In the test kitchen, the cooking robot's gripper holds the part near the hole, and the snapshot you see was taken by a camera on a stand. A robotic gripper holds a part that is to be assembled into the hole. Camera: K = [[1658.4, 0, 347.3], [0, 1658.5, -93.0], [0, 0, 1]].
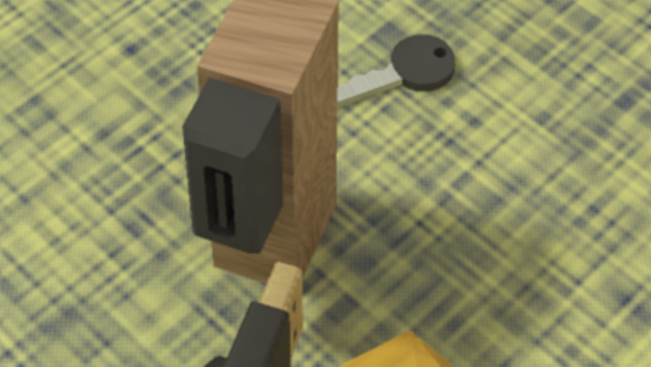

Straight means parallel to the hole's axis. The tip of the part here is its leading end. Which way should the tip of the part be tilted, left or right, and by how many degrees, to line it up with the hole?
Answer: Right, 2 degrees
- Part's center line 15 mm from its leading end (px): (267, 351)
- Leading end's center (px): (289, 296)
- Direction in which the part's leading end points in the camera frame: [0.31, -0.67, 0.67]
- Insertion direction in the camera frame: [0.35, -0.66, 0.66]
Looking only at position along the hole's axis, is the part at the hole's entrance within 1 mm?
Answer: No
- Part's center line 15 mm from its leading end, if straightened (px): (264, 350)
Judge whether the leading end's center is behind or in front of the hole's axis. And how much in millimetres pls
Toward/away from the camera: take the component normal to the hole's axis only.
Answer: Behind, 4.4 mm
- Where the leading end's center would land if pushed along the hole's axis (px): (307, 257)
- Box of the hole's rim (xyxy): [203, 166, 235, 239]
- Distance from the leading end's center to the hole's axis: 24.2 mm
